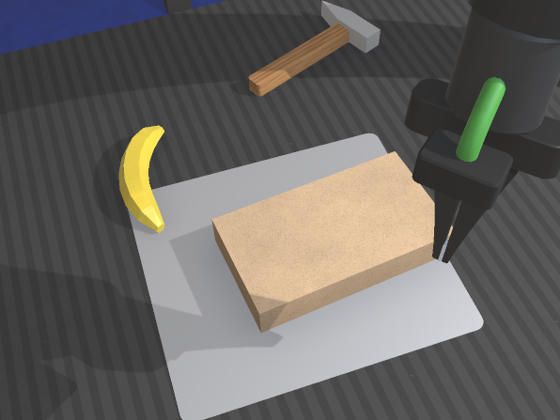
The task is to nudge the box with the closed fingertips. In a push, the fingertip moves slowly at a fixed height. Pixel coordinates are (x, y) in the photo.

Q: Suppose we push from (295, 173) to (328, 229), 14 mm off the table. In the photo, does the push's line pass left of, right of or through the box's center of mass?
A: Through it

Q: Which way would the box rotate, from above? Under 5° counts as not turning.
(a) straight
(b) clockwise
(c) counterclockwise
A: a
